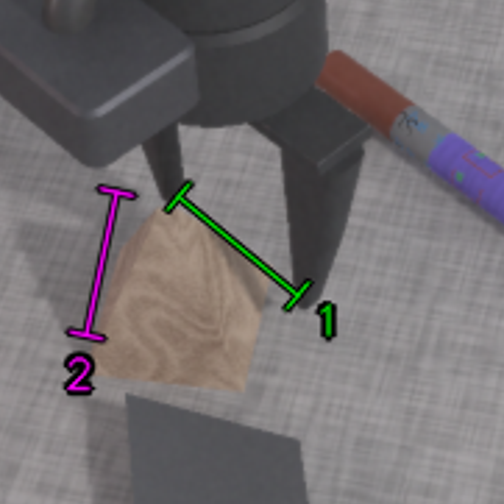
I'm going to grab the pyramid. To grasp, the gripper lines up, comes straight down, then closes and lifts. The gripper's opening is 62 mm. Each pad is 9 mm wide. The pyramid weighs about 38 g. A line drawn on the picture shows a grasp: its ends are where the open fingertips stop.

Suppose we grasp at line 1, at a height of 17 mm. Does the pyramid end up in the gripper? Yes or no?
No
